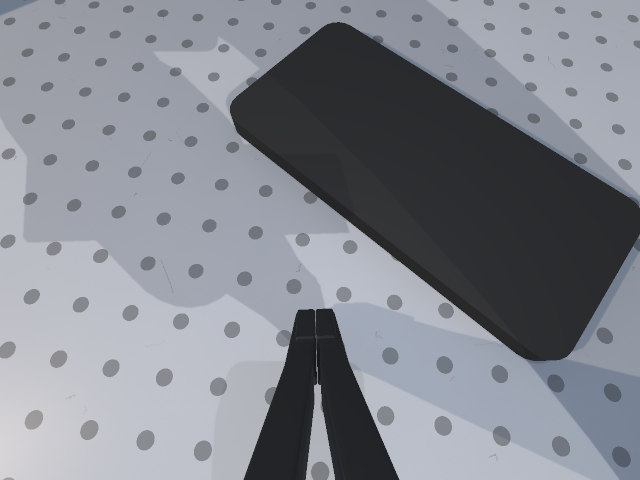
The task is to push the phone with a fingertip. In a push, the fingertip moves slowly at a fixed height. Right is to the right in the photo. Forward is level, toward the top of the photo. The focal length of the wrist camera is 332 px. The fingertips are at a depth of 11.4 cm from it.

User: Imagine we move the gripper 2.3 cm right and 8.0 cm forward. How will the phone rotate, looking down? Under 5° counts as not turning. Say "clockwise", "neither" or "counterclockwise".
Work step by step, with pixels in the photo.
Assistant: The push goes from (315, 330) to (370, 138).
In the photo, it goes mostly up.
The center of mass is at (420, 164).
The push's line passes left of the center of mass.
Pushing up, left of the center of mass, turns it clockwise.
Answer: clockwise
